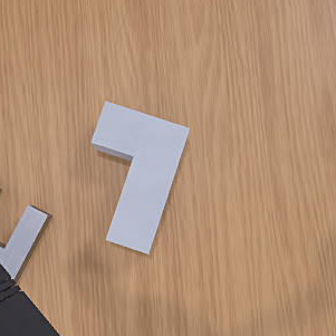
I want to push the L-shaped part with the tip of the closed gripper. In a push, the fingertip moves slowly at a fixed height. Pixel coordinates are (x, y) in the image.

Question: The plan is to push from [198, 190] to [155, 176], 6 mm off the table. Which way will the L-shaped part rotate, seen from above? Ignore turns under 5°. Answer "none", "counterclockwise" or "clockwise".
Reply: none
